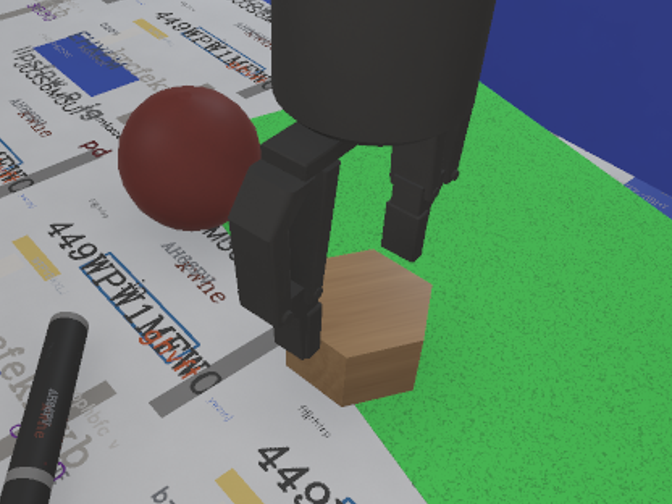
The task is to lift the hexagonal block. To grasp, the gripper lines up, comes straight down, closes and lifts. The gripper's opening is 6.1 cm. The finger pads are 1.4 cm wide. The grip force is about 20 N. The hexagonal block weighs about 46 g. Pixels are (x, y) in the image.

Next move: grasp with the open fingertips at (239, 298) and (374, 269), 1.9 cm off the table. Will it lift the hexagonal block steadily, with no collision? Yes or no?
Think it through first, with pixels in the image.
Way in: a finger hits the hexagonal block at (386, 260).
Answer: No
